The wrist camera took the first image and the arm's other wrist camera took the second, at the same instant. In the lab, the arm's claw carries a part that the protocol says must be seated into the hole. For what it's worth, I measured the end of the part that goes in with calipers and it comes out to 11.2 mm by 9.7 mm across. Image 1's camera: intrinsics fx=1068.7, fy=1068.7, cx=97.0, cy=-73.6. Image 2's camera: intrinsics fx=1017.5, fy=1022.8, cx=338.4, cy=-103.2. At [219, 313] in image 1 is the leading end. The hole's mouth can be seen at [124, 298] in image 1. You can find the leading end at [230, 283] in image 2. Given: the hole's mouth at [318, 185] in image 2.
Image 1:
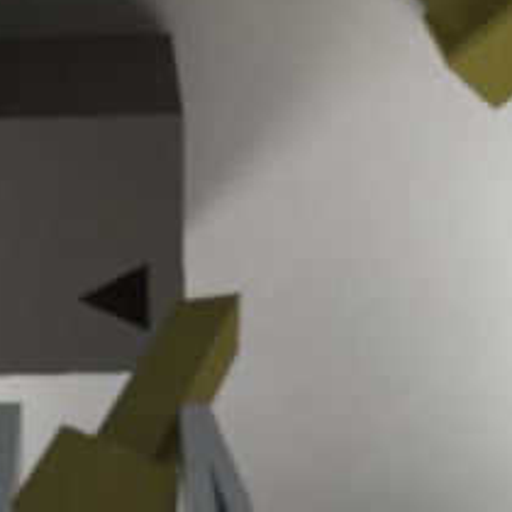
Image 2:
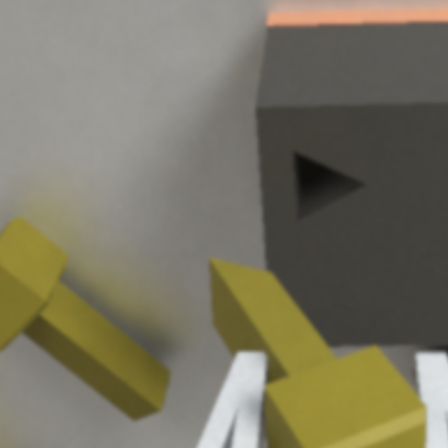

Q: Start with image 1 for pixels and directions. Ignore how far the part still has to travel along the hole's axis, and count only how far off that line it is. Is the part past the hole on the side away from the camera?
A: No
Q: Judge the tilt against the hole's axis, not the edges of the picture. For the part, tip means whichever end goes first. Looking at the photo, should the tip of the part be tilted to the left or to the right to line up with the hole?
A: To the left.
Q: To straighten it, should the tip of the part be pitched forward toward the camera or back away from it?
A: The tip should be pitched back away from the camera.
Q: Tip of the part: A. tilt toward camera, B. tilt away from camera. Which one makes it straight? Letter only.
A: B
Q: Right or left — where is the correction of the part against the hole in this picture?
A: Left
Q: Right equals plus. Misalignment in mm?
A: 13.7 mm
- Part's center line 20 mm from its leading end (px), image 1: [160, 420]
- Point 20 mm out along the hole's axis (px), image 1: [127, 393]
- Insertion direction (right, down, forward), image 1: [0.00, -0.33, 0.94]
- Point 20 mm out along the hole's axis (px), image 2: [315, 270]
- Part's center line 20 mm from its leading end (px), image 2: [284, 362]
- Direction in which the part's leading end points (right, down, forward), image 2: [-0.45, -0.20, 0.87]
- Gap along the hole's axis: 13.2 mm
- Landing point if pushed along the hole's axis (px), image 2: [238, 227]
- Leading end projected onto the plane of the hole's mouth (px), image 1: [210, 255]
